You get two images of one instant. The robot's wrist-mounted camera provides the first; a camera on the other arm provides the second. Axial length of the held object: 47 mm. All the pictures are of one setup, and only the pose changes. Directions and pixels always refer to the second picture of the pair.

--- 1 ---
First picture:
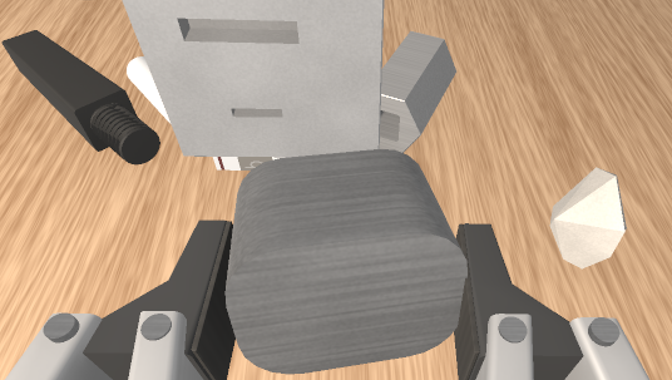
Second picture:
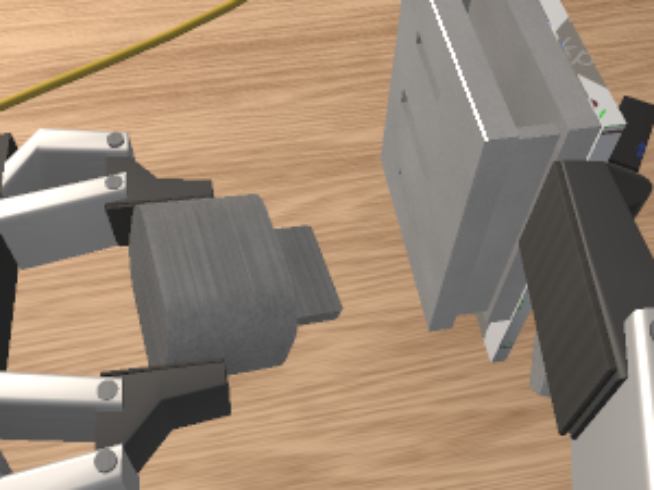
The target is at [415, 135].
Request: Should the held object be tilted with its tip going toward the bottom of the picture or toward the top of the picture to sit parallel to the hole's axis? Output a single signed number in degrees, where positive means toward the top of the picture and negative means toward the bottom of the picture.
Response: 1
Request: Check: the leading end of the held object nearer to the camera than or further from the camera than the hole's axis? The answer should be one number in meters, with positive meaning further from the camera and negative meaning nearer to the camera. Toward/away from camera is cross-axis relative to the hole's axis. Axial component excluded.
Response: 0.0078
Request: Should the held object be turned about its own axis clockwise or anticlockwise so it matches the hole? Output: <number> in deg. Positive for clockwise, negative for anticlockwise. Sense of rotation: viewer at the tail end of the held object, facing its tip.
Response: 1
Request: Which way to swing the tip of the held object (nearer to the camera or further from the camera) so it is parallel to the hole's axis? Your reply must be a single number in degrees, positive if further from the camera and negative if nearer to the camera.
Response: -17
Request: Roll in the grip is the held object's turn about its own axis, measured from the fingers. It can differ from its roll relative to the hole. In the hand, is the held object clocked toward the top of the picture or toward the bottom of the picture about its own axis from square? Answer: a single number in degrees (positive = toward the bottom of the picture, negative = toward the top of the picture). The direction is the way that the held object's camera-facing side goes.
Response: -2
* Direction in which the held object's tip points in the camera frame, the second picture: [0.92, -0.08, 0.38]
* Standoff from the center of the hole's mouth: 0.0272 m

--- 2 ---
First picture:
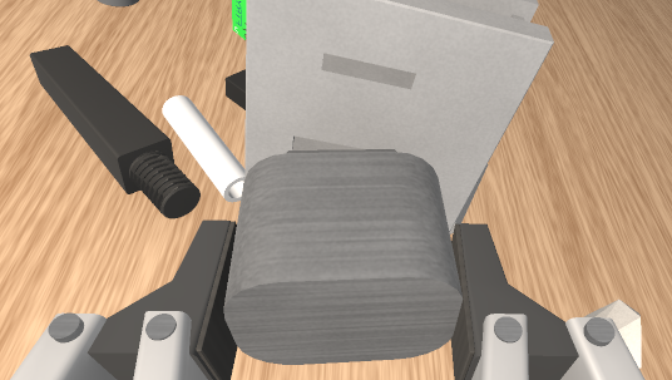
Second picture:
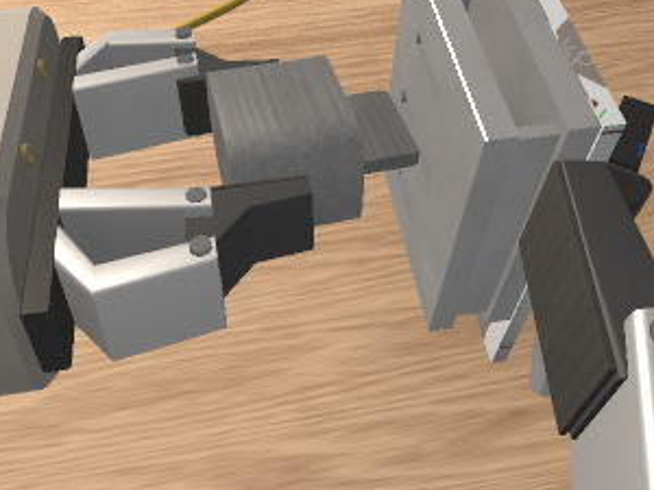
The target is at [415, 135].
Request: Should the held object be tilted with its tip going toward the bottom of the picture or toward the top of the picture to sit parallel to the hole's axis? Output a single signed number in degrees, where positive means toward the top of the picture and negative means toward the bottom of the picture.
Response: -3
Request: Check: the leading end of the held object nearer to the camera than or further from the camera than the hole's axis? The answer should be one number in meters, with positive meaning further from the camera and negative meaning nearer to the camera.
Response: -0.0005
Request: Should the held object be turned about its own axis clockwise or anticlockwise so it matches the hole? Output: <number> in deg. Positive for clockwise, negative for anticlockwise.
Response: 11
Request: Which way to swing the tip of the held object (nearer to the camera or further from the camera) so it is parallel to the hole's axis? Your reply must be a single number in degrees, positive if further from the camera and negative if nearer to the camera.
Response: -4
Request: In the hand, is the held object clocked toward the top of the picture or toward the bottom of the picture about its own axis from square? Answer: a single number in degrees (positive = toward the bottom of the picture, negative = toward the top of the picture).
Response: 2
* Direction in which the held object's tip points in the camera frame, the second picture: [0.97, -0.17, 0.16]
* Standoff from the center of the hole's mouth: 0.0033 m

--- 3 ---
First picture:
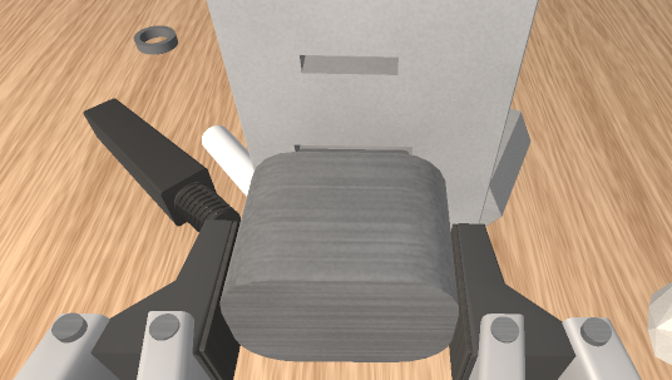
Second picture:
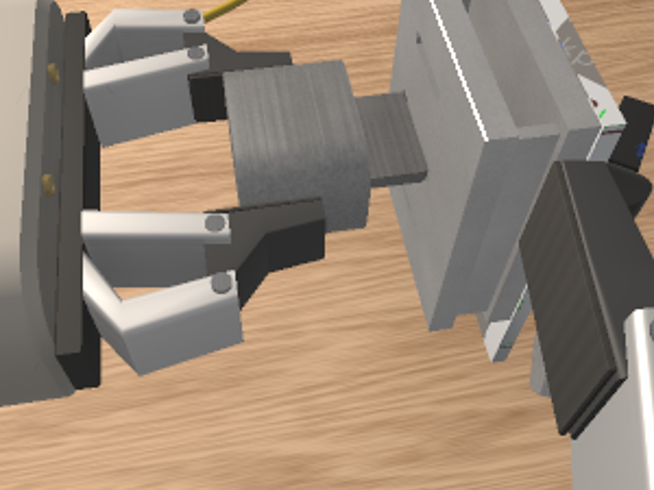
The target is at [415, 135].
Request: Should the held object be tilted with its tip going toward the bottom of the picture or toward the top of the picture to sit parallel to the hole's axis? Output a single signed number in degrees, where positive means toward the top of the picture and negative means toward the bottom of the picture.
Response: 0
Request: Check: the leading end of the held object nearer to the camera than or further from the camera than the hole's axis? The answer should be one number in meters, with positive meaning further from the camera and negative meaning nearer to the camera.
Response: 0.0000
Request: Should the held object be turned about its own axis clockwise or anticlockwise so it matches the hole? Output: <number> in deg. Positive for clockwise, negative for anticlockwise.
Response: 0
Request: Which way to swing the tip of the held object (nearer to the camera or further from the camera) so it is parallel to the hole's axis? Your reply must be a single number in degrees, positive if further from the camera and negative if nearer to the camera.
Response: 0
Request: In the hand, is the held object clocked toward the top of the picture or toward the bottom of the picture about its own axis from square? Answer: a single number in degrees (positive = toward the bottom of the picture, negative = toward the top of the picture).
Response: 0
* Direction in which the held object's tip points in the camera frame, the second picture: [0.99, -0.12, 0.10]
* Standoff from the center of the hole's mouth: 0.0001 m
